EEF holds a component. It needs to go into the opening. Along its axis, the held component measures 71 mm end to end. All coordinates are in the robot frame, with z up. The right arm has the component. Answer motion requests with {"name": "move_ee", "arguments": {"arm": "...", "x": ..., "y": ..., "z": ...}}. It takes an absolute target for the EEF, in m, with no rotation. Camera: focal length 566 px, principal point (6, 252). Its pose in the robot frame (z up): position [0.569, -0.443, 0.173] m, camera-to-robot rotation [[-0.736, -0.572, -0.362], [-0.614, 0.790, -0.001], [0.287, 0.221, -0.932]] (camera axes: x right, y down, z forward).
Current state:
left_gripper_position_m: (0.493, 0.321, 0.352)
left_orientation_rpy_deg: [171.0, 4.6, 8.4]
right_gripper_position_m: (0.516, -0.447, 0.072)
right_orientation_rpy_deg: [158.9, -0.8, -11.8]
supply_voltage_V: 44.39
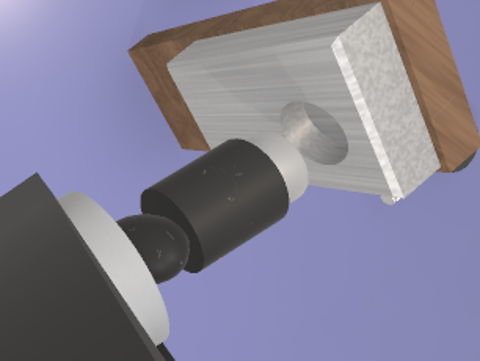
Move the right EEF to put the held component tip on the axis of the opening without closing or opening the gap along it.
{"name": "move_ee", "arguments": {"arm": "right", "x": 0.515, "y": -0.447, "z": 0.070}}
